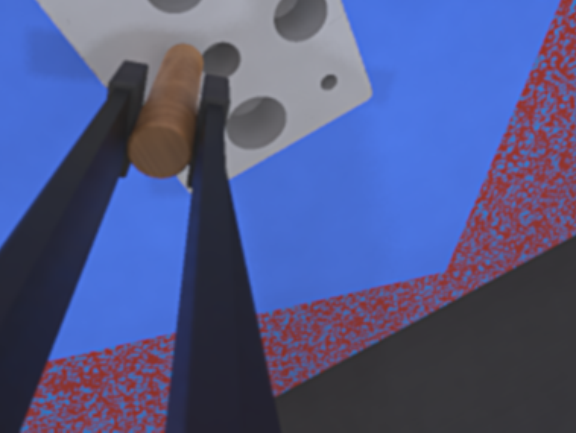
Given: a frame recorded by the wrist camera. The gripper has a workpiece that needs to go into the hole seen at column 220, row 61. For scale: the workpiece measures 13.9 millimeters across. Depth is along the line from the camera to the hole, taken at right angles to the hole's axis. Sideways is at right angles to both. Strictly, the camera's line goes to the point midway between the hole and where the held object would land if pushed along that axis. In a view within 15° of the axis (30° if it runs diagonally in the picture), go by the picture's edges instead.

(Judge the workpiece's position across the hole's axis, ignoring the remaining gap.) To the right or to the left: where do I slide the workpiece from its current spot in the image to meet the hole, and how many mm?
To the right, 12.2 mm
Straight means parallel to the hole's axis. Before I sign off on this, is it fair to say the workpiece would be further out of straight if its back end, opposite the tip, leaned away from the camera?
No
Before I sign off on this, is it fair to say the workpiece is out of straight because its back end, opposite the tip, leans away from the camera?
No
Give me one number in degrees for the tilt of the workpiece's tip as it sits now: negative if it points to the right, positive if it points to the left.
-10°
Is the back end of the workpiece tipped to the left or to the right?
left
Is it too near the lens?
Yes
